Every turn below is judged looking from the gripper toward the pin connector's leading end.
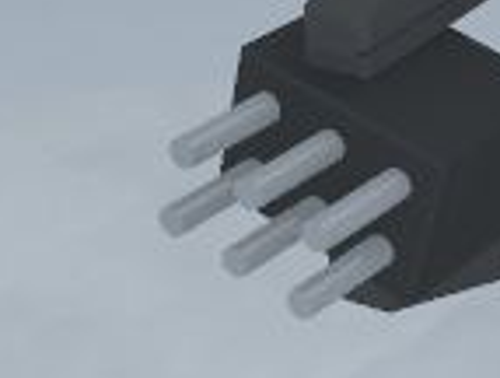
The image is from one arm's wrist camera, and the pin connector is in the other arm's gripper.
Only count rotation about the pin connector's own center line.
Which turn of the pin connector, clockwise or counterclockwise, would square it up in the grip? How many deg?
clockwise, 17°
